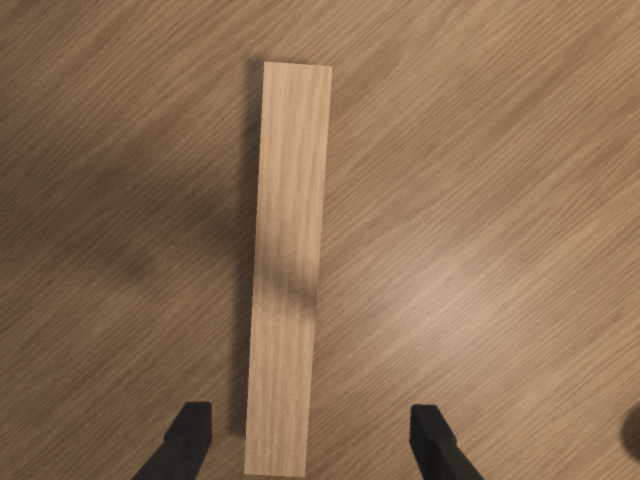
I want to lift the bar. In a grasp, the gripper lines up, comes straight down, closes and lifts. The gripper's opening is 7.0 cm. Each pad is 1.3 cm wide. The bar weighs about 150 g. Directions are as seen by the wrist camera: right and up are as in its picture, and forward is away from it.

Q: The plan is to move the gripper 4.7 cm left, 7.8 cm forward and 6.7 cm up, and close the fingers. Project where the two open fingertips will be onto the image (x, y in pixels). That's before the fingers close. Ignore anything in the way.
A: [169, 235] and [292, 237]

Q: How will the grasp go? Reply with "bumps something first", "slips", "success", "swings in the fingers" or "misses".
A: bumps something first
